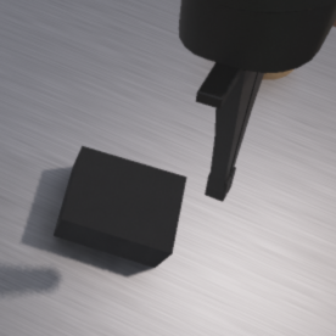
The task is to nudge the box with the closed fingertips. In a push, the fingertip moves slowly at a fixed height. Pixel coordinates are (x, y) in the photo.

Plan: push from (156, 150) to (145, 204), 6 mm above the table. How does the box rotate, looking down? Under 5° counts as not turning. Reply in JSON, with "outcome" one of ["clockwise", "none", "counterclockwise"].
{"outcome": "clockwise"}
